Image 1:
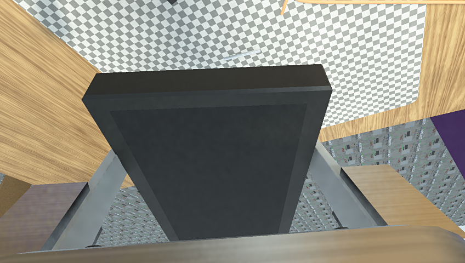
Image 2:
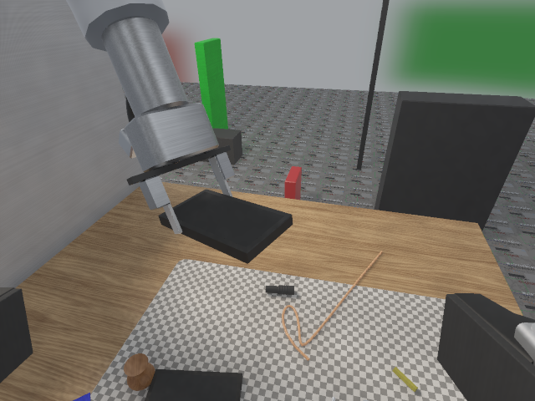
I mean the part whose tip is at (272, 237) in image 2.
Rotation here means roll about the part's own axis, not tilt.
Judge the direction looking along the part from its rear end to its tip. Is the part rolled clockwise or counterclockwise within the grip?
Clockwise

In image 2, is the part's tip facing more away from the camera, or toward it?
Toward

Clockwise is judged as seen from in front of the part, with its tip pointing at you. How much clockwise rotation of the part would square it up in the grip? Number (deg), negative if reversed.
4

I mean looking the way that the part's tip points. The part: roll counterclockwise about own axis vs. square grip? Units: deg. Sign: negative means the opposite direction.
-4

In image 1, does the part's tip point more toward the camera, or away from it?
Away

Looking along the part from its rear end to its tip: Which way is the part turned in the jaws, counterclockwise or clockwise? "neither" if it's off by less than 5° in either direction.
neither
